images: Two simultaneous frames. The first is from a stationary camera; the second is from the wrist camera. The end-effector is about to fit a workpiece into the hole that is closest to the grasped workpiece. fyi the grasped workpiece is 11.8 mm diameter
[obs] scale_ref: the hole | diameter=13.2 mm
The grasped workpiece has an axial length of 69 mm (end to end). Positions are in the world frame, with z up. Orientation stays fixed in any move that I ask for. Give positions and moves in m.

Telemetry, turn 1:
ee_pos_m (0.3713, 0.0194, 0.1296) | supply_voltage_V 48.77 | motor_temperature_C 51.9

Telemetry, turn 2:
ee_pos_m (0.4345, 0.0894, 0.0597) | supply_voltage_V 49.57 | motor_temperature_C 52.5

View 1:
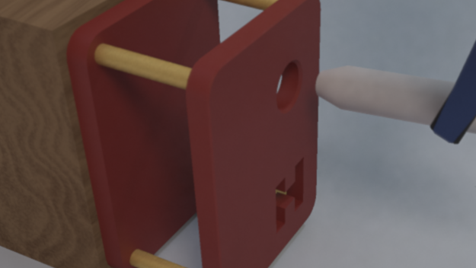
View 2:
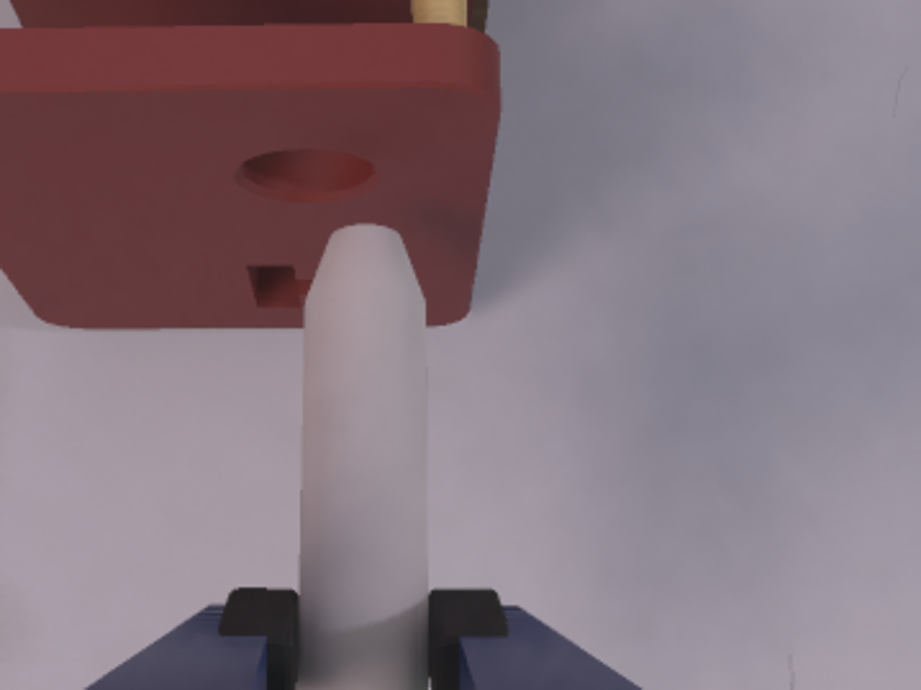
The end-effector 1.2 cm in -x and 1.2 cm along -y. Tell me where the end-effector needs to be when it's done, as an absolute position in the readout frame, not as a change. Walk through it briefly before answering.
Now at (0.4345, 0.0894, 0.0597)
Move by (-0.0120, -0.0120, 0.0000)
x: 0.4345 - 0.0120 = 0.4225
y: 0.0894 - 0.0120 = 0.0774
z: 0.0597 + 0.0000 = 0.0597
So: (0.4225, 0.0774, 0.0597)
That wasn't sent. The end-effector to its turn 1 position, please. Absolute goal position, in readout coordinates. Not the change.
(0.3713, 0.0194, 0.1296)
